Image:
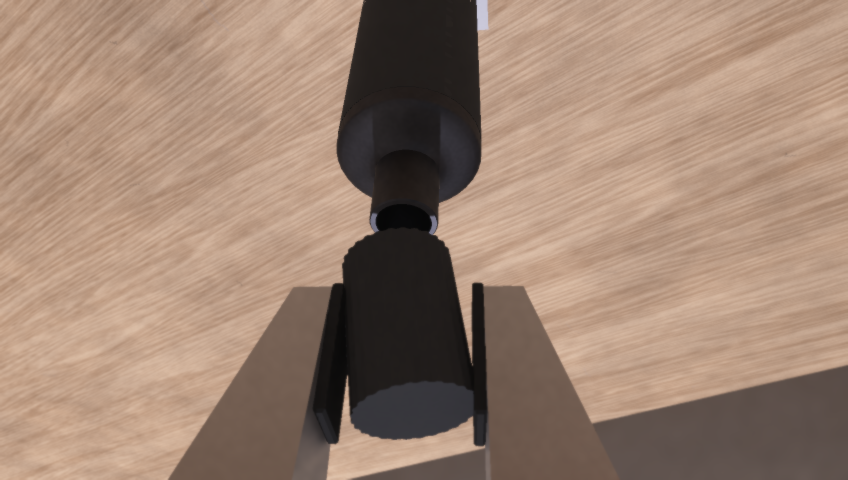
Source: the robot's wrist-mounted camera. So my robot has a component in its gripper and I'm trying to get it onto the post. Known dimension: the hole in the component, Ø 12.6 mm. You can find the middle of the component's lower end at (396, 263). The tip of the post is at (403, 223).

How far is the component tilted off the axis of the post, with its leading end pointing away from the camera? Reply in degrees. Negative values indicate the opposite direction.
1
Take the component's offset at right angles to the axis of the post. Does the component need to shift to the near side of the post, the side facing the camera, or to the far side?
far
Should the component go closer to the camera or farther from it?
Farther
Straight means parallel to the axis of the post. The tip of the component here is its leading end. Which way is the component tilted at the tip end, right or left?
Left
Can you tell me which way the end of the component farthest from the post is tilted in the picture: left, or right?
Right
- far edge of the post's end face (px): (401, 245)
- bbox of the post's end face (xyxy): [369, 199, 438, 245]
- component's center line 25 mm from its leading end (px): (414, 407)
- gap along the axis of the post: 10.6 mm
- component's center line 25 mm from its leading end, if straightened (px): (384, 409)
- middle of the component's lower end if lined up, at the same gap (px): (399, 271)
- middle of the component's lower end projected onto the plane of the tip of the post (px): (400, 215)
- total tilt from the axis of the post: 9 degrees
